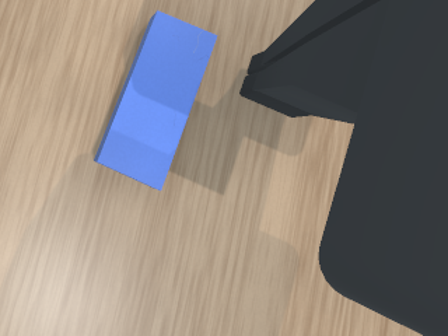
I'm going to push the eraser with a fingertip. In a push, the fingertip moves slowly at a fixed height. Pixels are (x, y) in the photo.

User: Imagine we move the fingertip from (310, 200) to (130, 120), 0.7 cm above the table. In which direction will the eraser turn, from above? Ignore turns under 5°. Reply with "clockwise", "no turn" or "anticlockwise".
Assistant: clockwise
